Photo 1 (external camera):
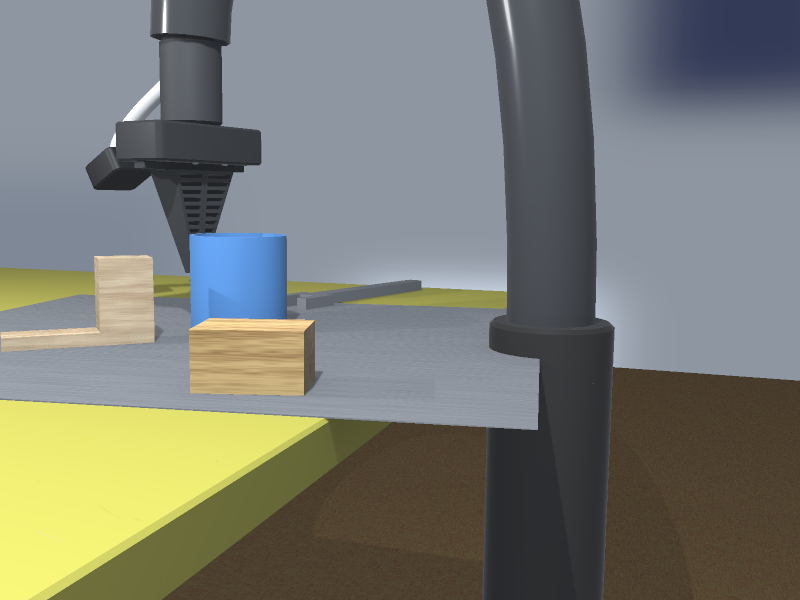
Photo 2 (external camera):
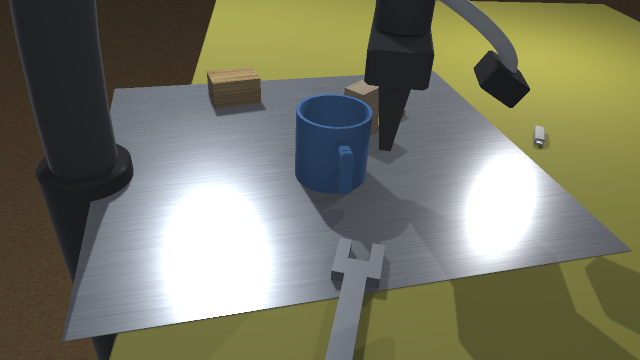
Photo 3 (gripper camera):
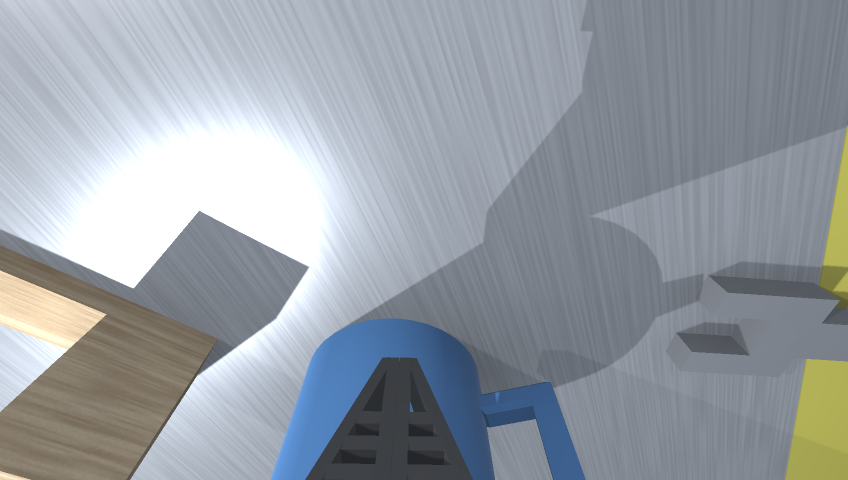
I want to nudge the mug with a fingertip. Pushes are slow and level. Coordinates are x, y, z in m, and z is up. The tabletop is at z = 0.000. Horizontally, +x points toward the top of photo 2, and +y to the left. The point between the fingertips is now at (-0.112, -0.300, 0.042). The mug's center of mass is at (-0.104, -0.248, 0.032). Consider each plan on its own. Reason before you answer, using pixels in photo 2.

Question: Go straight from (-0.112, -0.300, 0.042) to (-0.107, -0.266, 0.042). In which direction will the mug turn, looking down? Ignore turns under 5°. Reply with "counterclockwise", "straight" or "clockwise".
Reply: Center of mass: (333, 150)
Path: (385, 148) to (350, 144)
The line of the push goes through the center of mass.
That leaves almost no lever to turn it.
Answer: straight

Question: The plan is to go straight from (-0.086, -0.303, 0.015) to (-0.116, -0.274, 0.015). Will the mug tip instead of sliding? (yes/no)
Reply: Center of mass: (333, 150)
Path: (381, 156) to (357, 170)
The push is 0.015 m up, and the edge of the base is 0.036 m past the center of mass.
Tipping takes table friction over about 2.4, and most tables have less.
Answer: no

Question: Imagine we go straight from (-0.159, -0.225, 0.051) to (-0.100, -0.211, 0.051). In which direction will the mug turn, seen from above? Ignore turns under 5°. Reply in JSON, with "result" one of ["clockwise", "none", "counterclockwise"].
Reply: Center of mass: (333, 150)
Path: (311, 162) to (298, 131)
Looking along the push, its line passes 0.035 m left of the center of mass.
Pushing on the left turns it clockwise.
Answer: {"result": "clockwise"}

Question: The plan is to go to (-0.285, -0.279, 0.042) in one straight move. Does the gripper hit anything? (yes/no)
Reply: Path of the gripper's tip: (385, 148) to (381, 267)
Height above the table: 0.042 m to 0.042 m
Nothing is in the way.
Answer: no

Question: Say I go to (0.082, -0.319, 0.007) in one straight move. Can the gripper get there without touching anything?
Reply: Path of the gripper's tip: (385, 148) to (380, 98)
Height above the table: 0.042 m to 0.007 m
After 0.088 m, a finger hits the stepped wooden block at (378, 87).
Answer: No.
